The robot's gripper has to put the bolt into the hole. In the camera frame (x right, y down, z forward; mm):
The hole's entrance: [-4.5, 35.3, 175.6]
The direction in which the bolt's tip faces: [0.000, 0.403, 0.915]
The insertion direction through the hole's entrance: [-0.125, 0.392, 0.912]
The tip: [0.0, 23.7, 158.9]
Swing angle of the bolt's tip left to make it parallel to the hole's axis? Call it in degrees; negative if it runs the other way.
+7
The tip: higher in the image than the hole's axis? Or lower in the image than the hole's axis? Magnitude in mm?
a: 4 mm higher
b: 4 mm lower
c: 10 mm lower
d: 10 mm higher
a
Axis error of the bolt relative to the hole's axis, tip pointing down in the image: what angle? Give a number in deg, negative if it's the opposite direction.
0
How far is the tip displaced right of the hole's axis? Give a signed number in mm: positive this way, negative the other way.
+2
